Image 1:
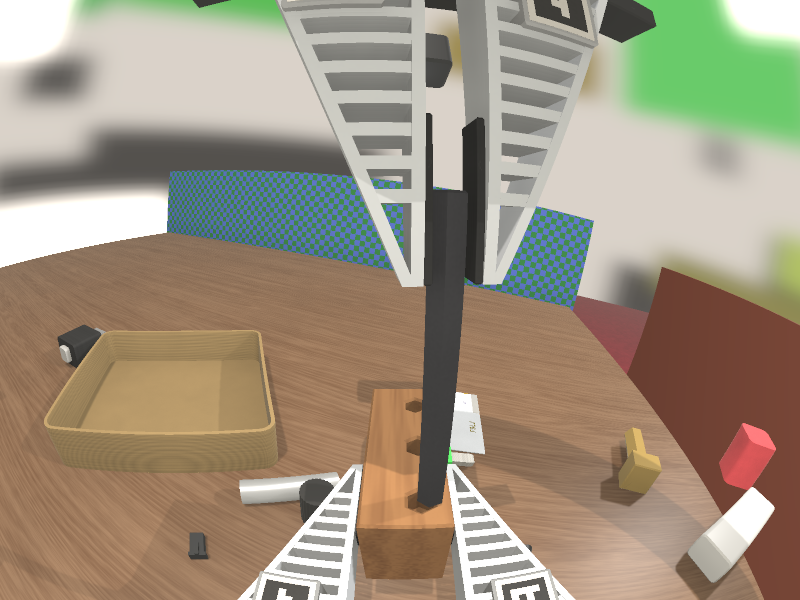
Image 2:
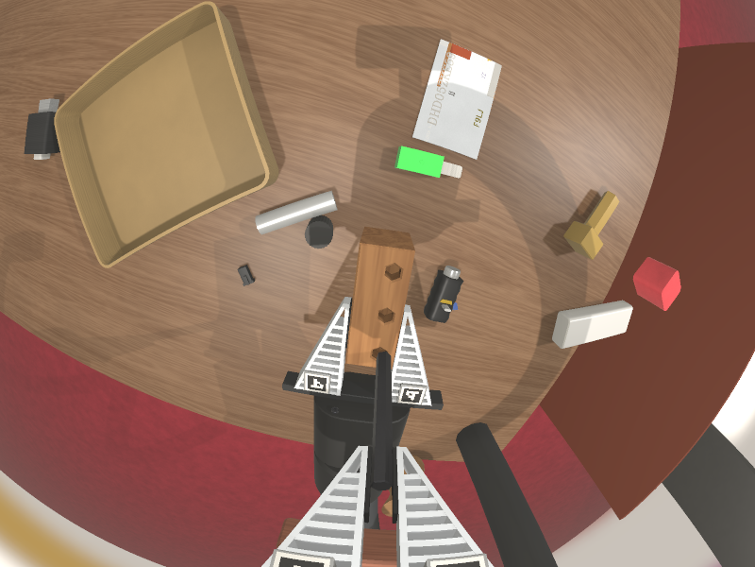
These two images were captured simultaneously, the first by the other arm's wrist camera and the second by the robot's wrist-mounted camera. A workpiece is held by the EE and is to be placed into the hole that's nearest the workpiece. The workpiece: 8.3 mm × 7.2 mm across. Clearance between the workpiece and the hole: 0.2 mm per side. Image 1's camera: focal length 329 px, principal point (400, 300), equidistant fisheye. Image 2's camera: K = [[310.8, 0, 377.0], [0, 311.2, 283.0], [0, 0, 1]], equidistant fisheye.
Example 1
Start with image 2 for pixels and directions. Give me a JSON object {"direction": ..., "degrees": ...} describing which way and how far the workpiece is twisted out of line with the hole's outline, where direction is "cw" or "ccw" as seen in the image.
{"direction": "cw", "degrees": 9}
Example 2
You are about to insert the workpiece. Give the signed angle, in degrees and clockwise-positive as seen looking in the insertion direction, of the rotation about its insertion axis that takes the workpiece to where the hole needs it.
-9°
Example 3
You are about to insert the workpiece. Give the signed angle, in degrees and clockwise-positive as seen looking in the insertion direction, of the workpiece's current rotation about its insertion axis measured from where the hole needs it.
+9°
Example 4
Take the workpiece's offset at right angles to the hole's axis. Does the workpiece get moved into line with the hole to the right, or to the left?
left
